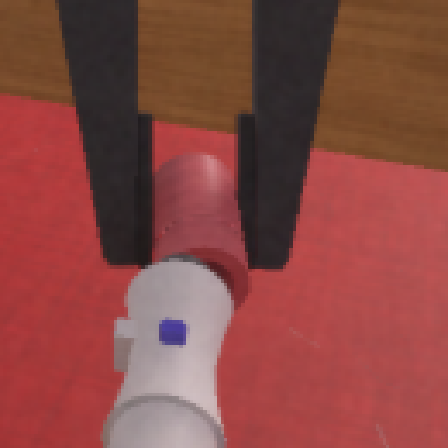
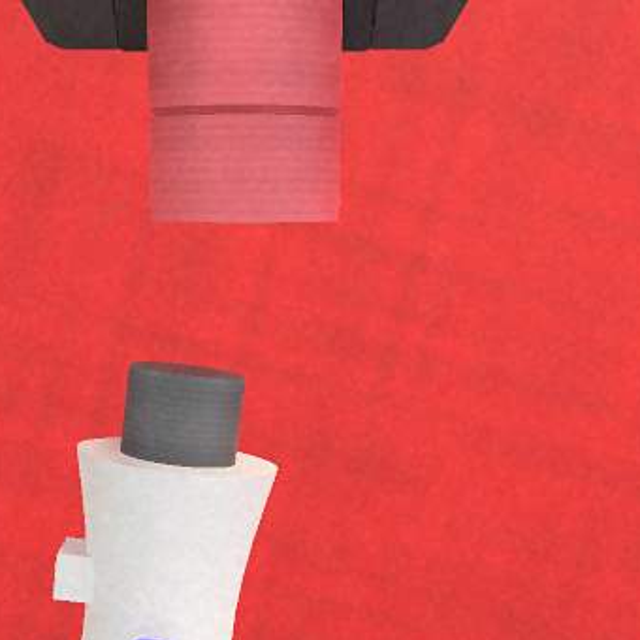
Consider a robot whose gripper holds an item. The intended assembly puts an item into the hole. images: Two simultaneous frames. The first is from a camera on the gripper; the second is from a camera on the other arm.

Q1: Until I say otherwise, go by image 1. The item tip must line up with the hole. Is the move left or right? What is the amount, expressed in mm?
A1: right, 2.7 mm
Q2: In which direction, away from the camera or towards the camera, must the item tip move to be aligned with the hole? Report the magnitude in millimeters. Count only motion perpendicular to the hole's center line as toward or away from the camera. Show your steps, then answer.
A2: Image 1: tip at (182, 276), hole at (203, 285)
Image 2: tip at (187, 369), hole at (244, 220)
Let g be the gap along the axis, d the offset away from image 1's camera, and s the offset to the right in image 1
s ≈ -2.7 mm
In image 1 it looks -1.3 mm out along the axis: 0.64 g + 0.77 d + 0.01 s = -1.3
In image 2 it looks 9.4 mm out along the axis: 1.0 g - 0.02 d = 9.4
Solving: g = 9.2 mm, d = -9.3 mm
Answer: away, 9.3 mm
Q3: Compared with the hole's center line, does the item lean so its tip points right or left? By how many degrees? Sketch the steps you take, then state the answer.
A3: Tip at (182, 276)
20 mm back along its center line: (170, 384)
If it were straight, that would be at (191, 390)
The difference has a component of 20.9 px left
At about 8.74 px/mm, that's 20.9 / 8.74 = 2.4 mm
Its rear end leans asin(2.4 / 20) = 7° that way, so its tip points right
Answer: right, 7 degrees
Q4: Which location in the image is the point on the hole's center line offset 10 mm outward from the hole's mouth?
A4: (208, 334)
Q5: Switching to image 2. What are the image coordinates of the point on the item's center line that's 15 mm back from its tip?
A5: (162, 590)
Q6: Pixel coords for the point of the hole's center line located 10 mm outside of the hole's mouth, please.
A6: (244, 364)
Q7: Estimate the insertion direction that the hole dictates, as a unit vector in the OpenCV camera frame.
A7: [0.00, -0.97, -0.25]
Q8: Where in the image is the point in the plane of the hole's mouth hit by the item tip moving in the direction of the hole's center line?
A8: (186, 223)
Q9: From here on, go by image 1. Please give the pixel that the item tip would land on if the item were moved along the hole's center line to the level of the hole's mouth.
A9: (178, 232)
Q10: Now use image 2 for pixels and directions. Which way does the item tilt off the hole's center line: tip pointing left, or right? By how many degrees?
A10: right, 7 degrees
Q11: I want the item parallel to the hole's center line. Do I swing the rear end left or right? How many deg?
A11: right, 7 degrees
